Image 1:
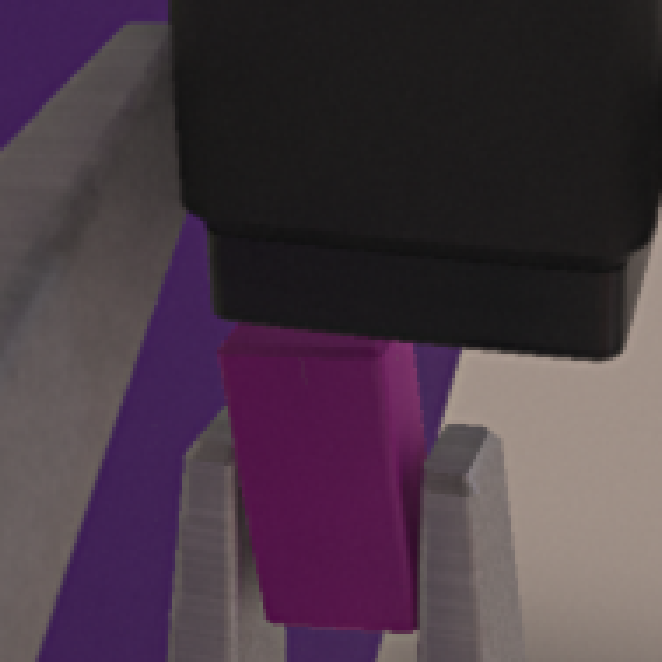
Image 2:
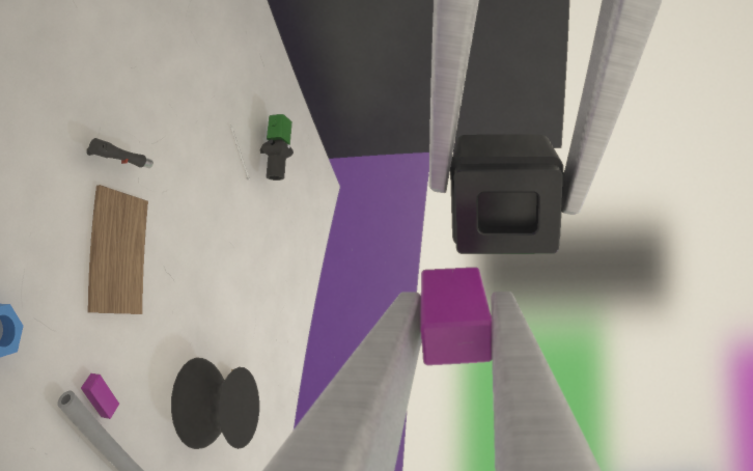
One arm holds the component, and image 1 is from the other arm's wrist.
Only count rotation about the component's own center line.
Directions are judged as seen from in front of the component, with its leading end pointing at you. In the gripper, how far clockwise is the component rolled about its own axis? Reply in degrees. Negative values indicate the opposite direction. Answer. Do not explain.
0.2
